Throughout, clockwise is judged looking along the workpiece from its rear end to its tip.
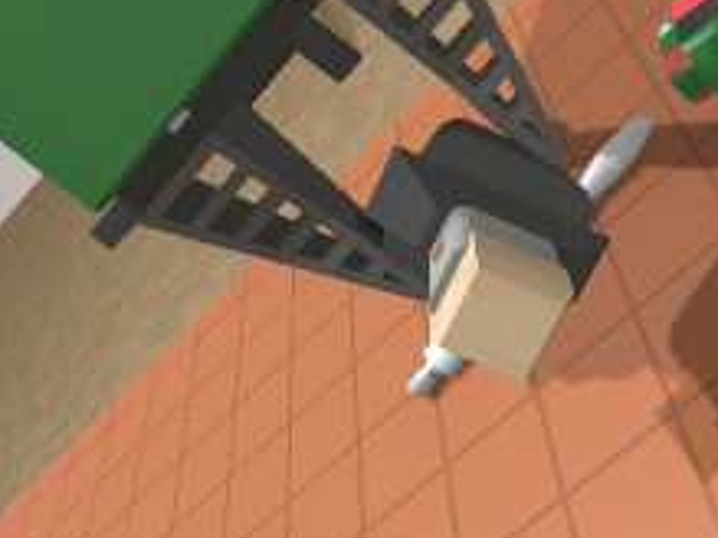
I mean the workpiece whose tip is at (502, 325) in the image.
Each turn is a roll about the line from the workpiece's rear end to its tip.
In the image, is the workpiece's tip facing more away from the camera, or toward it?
toward
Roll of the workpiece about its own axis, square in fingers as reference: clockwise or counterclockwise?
clockwise
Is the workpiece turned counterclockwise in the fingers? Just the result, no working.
no
